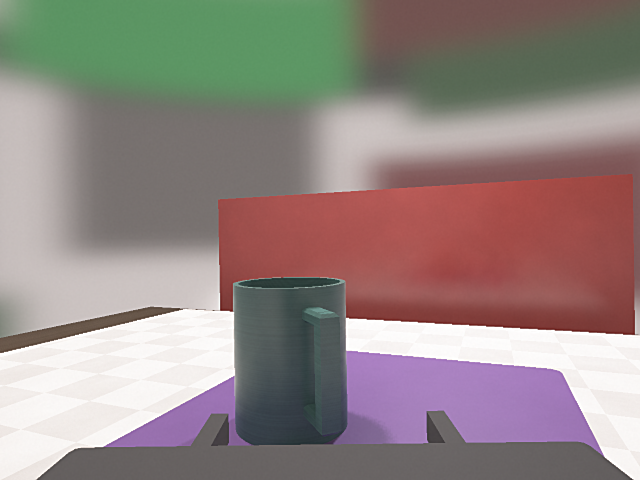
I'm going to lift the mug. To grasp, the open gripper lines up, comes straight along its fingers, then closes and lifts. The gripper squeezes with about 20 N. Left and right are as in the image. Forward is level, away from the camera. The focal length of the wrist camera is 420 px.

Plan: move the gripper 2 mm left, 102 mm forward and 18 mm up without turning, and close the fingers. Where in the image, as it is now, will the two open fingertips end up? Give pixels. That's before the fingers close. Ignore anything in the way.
(262, 318) and (378, 316)

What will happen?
It's held firmly, and lifts cleanly.

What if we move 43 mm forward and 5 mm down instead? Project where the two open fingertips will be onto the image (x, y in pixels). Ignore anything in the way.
(250, 395) and (402, 393)

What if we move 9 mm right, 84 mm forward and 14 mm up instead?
(278, 331) and (403, 329)
